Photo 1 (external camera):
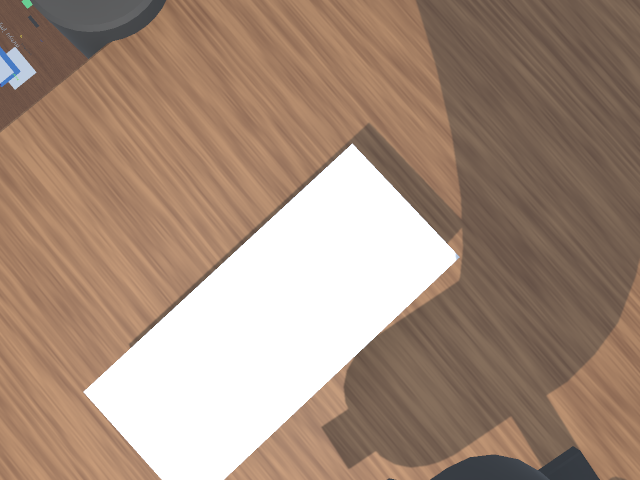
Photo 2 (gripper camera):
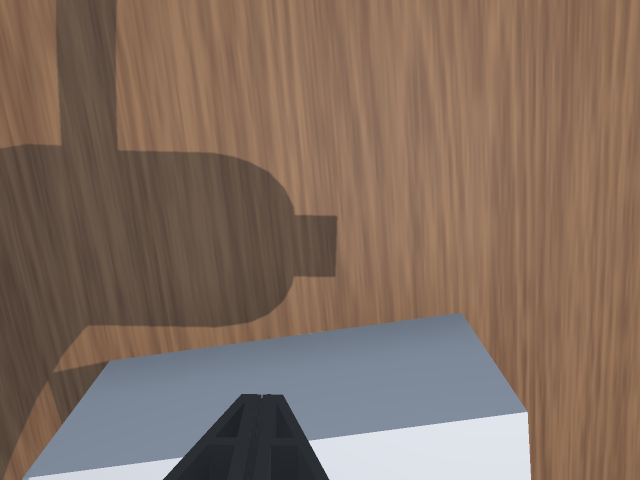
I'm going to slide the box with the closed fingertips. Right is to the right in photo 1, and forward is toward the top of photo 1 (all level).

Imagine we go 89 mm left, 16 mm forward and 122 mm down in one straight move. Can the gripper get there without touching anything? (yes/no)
no
